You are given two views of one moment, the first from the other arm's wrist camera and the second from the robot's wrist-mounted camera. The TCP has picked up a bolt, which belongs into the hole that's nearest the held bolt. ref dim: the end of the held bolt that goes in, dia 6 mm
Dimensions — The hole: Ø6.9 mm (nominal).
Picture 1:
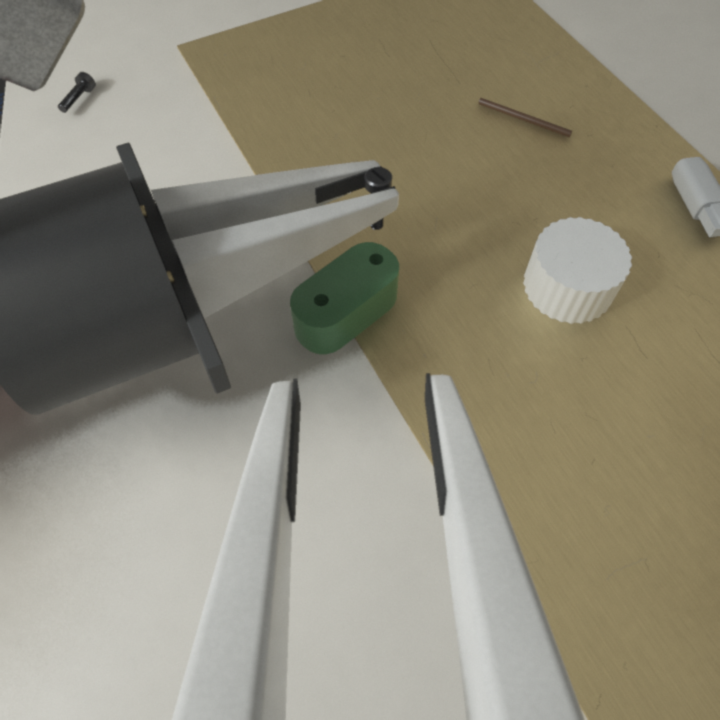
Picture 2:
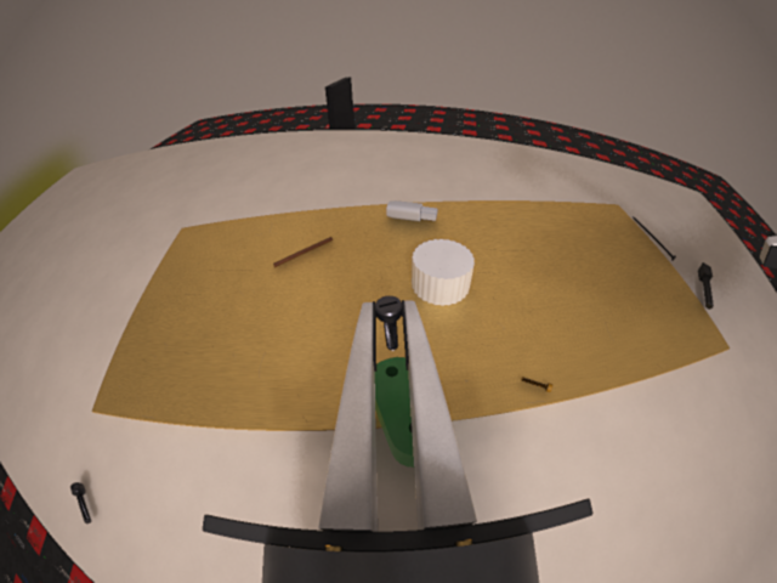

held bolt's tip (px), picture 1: [376, 225]
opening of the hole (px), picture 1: [376, 259]
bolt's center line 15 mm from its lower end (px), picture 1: [377, 200]
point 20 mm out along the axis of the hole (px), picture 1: [377, 231]
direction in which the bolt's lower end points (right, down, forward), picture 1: [0.00, 0.53, 0.85]
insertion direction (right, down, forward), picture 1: [0.00, 0.49, 0.87]
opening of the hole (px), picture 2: [391, 371]
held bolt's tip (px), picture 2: [392, 345]
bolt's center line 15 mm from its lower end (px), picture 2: [390, 325]
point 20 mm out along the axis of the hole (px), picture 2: [391, 350]
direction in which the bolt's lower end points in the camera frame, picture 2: [0.07, 0.71, 0.70]
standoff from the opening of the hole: 25 mm
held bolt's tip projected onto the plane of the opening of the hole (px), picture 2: [393, 372]
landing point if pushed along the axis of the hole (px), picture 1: [375, 260]

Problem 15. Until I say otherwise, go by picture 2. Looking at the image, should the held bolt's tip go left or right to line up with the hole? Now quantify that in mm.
1 mm left

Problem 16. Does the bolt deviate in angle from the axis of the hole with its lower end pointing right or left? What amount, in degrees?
2° right
